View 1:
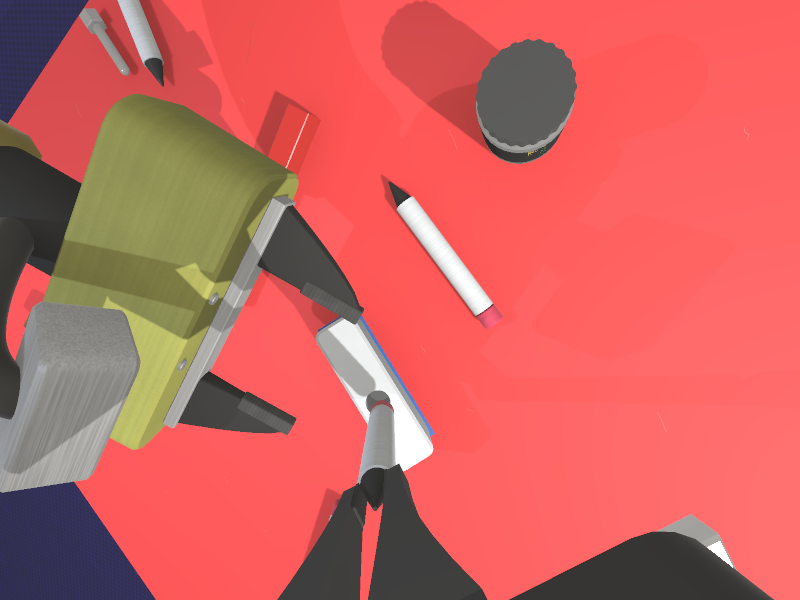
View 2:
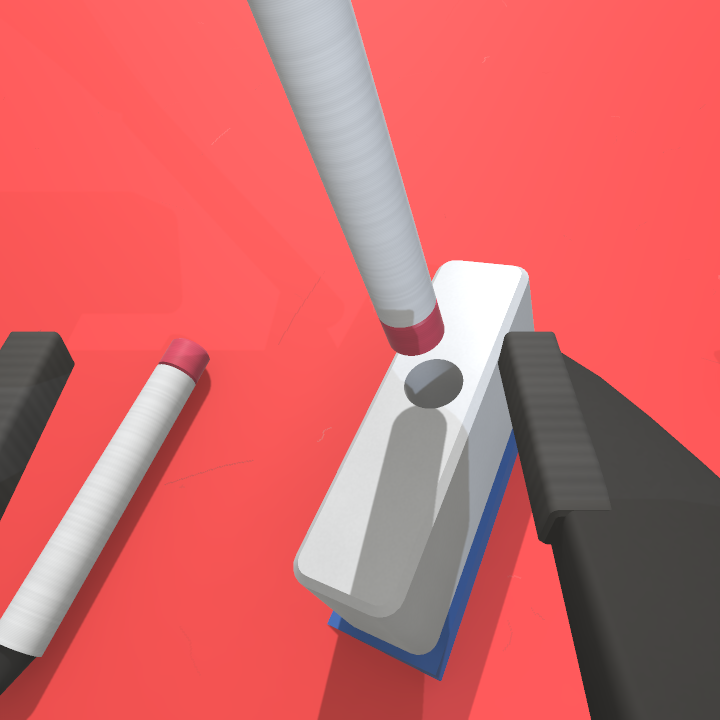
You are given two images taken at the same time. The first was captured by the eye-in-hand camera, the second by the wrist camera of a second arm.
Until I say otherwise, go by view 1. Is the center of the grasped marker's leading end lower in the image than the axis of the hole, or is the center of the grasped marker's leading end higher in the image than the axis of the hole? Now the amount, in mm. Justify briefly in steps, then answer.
Leading end at x=382, y=411, hole at x=378, y=402
Gap along the axis ≈ 15.8 mm
Pushed straight in, it lands at x=382, y=404
Its miss has a component of 1.9 px down in the image
Scale that way ≈ 1.63 px/mm
Offset = 1.9 / 1.63 = 1.2 mm
=> Lower, 1.2 mm

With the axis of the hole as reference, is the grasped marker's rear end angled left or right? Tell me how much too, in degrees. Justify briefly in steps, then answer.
Leading end at x=382, y=411
50 mm back along its center line: x=380, y=440
If it were straight, that would be at x=380, y=440
The difference has a component of 0.0 px left
At about 2.2 px/mm, that's 0.0 / 2.2 = 0.0 mm
Its rear end leans asin(0.0 / 50) = 0° that way
=> 0 degrees
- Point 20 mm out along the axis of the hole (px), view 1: x=377, y=411
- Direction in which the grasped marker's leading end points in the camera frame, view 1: [0.00, 0.00, 1.00]
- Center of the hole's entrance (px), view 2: x=433, y=383
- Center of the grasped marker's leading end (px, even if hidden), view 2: x=416, y=335
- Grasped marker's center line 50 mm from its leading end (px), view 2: x=353, y=153
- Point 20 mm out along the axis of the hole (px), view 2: x=415, y=333
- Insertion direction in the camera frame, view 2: [0.29, 0.59, 0.75]
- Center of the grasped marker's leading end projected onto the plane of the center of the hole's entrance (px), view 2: x=430, y=374
